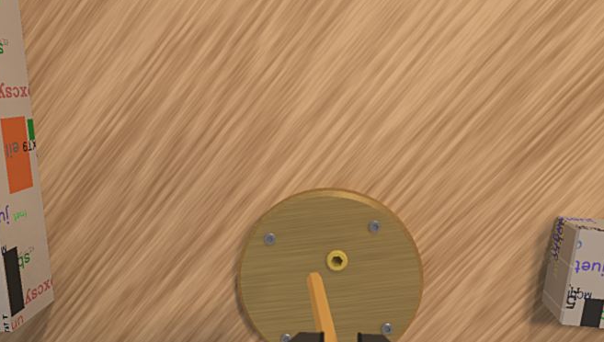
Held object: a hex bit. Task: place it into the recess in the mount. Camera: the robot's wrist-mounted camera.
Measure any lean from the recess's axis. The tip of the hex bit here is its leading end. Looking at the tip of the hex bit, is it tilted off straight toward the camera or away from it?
Toward
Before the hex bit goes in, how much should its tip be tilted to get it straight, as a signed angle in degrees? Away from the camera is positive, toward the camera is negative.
+4°
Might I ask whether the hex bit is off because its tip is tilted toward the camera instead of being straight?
Yes
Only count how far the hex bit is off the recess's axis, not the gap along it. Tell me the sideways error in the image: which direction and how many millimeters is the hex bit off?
Left, 7.2 mm
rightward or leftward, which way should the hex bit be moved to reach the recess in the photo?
rightward
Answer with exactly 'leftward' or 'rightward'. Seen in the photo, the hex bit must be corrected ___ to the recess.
rightward
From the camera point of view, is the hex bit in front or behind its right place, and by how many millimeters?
In front, 10.7 mm
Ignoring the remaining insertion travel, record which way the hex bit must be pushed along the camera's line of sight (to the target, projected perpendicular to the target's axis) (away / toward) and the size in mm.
Away, 10.7 mm
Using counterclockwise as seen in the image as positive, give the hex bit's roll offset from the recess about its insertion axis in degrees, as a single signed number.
-8
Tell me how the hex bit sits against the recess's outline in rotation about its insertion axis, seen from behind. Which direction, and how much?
Clockwise, 8 degrees
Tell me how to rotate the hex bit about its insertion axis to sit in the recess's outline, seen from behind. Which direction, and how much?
Counterclockwise, 8 degrees
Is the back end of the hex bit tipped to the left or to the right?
right
